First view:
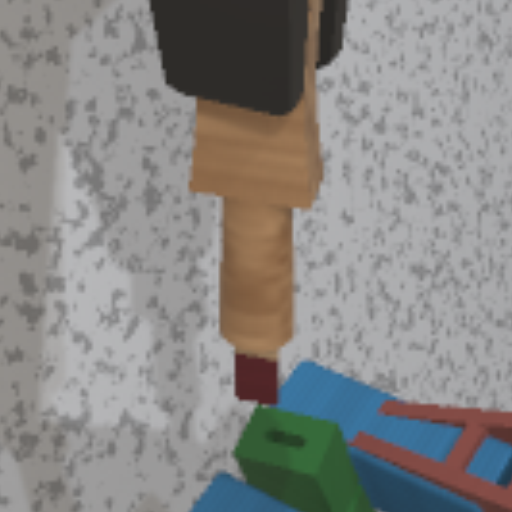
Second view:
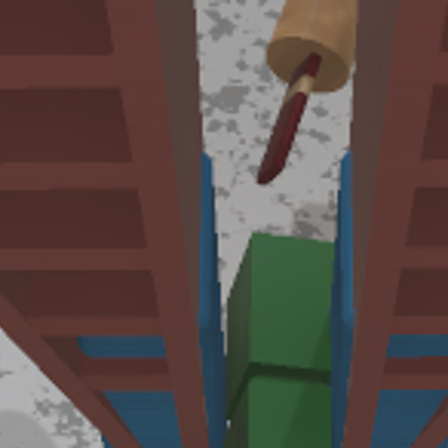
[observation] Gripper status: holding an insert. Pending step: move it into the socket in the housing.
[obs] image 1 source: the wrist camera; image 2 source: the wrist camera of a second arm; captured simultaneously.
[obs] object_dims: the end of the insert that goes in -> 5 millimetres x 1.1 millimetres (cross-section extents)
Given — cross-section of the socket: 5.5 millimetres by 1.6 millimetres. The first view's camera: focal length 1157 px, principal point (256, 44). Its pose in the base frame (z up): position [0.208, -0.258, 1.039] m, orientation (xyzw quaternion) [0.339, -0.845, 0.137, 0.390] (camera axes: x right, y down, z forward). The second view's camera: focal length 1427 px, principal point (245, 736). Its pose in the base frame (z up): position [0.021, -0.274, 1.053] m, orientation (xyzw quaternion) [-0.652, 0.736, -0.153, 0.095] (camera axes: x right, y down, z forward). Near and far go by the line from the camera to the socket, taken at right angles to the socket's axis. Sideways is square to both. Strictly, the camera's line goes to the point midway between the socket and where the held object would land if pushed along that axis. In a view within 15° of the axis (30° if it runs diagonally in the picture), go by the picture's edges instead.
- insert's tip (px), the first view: (257, 399)
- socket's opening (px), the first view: (284, 438)
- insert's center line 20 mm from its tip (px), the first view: (257, 256)
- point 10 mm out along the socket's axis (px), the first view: (260, 387)
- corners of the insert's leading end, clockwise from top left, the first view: (237, 391), (279, 400), (277, 407), (234, 398)
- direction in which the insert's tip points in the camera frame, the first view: [0.00, 0.89, 0.46]
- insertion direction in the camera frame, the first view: [0.29, 0.77, 0.57]
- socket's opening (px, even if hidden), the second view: (279, 272)
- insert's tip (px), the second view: (268, 176)
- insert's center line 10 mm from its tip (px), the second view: (305, 70)
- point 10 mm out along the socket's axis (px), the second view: (281, 167)
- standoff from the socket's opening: 9.2 mm
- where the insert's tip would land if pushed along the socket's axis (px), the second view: (267, 272)
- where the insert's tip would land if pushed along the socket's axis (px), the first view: (279, 445)
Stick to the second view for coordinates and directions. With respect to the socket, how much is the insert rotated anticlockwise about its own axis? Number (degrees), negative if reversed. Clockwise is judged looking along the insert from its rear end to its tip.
11
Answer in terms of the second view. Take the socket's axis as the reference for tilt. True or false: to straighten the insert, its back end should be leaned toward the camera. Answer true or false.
false
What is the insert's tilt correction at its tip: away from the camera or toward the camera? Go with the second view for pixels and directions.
The tip needs 8° toward the camera.
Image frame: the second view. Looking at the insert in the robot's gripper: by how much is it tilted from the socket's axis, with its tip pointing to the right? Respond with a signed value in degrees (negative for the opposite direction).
-18
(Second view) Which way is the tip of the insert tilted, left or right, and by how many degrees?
Left, 18 degrees
